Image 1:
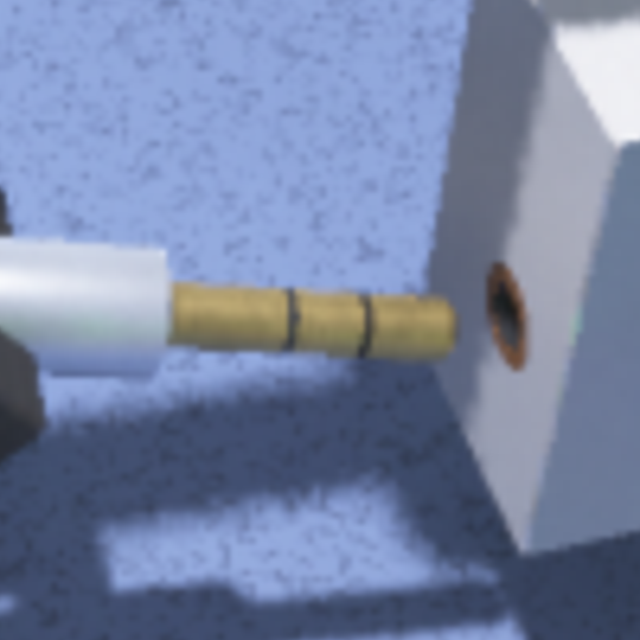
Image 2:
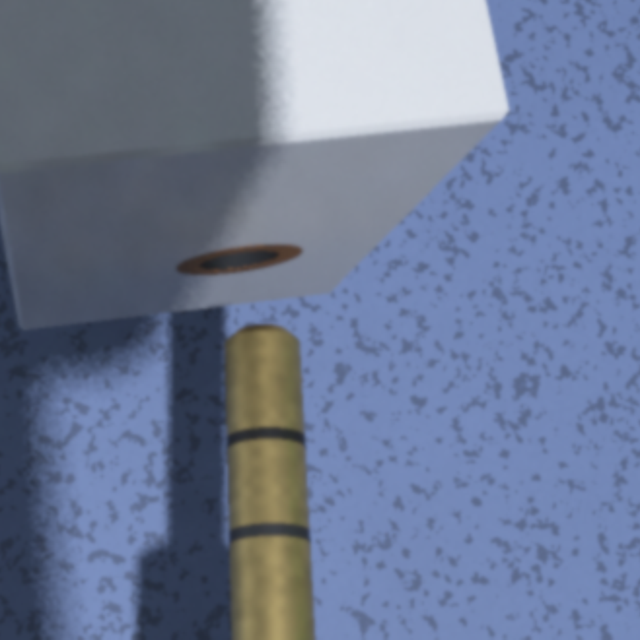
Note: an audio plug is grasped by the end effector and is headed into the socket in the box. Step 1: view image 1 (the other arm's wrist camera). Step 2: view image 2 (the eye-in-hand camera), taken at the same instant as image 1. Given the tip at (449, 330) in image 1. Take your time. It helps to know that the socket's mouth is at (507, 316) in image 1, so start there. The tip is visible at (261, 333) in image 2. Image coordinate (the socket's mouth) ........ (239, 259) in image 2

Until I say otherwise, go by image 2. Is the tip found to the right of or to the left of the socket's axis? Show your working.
Tip at (261, 333), socket at (239, 259)
Gap along the axis ≈ 6.6 mm
Pushed straight in, it lands at (250, 257)
Its miss has a component of 11.3 px to the right
Scale that way ≈ 11.75 px/mm
Offset = 11.3 / 11.75 = 1.0 mm
Answer: Right
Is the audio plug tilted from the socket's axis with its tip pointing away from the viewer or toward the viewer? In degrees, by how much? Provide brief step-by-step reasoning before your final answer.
If it were straight, the audio plug would be seen about 82° from end-on
It's seen about 70° from end-on
Its rear end leans 82 - 70 = 12° toward the viewer, so its tip points away from the viewer
Answer: Away, 12 deg
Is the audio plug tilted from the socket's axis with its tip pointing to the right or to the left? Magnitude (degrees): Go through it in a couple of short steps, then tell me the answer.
Tip at (261, 333)
20 mm back along its center line: (271, 577)
If it were straight, that would be at (299, 579)
The difference has a component of 27.3 px to the left
At about 12.77 px/mm, that's 27.3 / 12.77 = 2.1 mm
Its rear end leans asin(2.1 / 20) = 6° that way, so its tip points to the right
Answer: Right, 6 deg
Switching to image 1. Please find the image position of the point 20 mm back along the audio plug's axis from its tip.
(253, 319)
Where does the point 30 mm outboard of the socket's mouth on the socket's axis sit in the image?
(217, 373)
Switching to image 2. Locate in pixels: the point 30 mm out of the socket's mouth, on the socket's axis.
(294, 626)
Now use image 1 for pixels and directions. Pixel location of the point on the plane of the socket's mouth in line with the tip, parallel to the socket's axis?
(511, 318)
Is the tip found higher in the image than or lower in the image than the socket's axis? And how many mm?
Lower, 0.3 mm
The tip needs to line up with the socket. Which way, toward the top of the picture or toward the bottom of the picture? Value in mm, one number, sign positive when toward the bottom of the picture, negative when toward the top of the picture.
-0.3
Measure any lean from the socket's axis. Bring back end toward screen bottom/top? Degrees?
Toward screen bottom, 13°
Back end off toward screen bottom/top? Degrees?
Toward screen top, 13°
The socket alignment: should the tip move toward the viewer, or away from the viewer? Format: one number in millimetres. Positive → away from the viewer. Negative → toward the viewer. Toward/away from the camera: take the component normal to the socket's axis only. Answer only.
1.0
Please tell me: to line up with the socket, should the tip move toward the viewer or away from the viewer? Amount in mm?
Away, 1.0 mm
